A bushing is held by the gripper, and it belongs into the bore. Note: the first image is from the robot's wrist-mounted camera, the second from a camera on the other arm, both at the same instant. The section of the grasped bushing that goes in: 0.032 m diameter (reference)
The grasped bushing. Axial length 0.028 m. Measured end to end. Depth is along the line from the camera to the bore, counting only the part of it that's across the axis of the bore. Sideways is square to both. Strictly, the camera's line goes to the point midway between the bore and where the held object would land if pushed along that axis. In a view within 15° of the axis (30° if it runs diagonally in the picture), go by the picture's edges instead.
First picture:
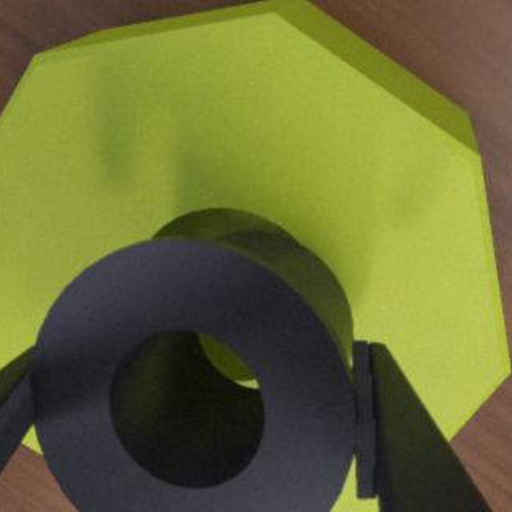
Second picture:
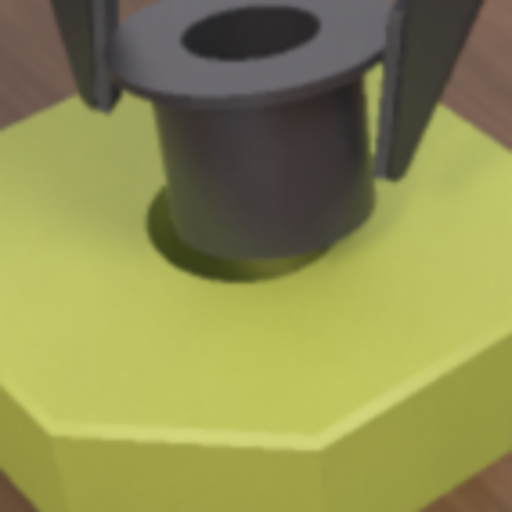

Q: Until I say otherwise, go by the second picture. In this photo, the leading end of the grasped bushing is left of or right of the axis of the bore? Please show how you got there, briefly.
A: Leading end at (274, 208), bore at (246, 215)
Gap along the axis ≈ 4.6 mm
Pushed straight in, it lands at (276, 231)
Its miss has a component of 28.2 px right
Scale that way ≈ 6.29 px/mm
Offset = 28.2 / 6.29 = 4.5 mm
Answer: right

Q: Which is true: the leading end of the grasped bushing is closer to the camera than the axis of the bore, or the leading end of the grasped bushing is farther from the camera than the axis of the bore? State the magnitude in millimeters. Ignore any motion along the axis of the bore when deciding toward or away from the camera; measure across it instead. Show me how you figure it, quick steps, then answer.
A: The second picture: leading end at (274, 208), bore at (246, 215)
The first picture: leading end at (256, 327), bore at (227, 297)
Let g be the gap along the axis, d the offset away from the second picture's camera, and s the offset to the right in the second picture
s ≈ 4.5 mm
In the second picture it looks 0.7 mm out along the axis: 0.78 g + 0.63 d - 0.01 s = 0.7
In the first picture it looks 2.2 mm out along the axis: 0.53 g - 0.58 d - 0.62 s = 2.2
Solving: g = 4.5 mm, d = -4.4 mm
Answer: 4.4 mm closer

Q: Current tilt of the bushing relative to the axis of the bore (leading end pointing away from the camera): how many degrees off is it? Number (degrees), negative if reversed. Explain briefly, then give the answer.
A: If it were straight, the bushing would be seen about 51° from end-on
It's seen about 63° from end-on
Its tail end leans 63 - 51 = 12° farther from the camera, so its leading end points closer to the camera
Answer: -12

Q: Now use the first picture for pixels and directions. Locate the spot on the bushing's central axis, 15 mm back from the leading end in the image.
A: (223, 365)

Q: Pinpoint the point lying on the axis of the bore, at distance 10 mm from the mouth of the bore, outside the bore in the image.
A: (211, 329)

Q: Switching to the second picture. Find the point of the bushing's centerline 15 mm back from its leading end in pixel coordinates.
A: (262, 117)

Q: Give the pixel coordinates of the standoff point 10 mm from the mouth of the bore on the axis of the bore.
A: (241, 164)

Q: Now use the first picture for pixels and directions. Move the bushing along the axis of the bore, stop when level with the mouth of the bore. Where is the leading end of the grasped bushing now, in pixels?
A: (262, 312)
